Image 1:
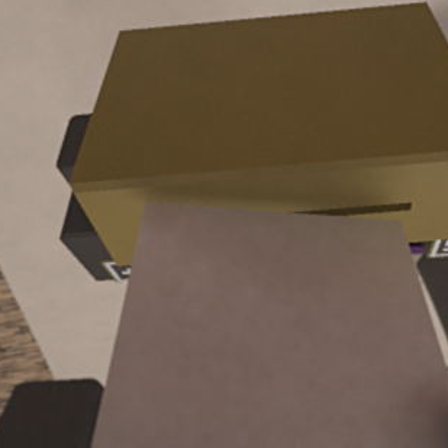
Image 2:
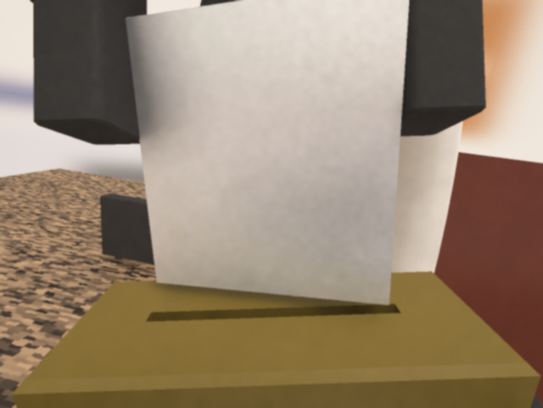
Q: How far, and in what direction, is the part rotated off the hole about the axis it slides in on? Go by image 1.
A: 14 degrees clockwise
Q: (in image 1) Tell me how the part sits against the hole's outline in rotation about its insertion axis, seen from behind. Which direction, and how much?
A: Clockwise, 14 degrees
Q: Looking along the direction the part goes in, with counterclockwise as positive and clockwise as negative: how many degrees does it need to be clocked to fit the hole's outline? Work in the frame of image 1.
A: 14°
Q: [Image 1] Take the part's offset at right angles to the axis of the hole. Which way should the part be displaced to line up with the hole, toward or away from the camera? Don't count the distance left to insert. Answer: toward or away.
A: away
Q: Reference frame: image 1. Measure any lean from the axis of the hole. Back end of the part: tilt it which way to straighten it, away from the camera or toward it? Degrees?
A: Away from the camera, 5°
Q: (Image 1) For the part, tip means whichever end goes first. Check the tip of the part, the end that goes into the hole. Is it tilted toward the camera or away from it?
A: Away from it
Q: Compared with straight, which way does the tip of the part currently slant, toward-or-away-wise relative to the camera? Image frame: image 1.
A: Away from the camera
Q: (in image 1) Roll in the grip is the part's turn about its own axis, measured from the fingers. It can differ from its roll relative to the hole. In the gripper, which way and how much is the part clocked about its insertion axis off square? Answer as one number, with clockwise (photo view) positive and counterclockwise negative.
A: 11°
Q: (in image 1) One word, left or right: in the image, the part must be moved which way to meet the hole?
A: right
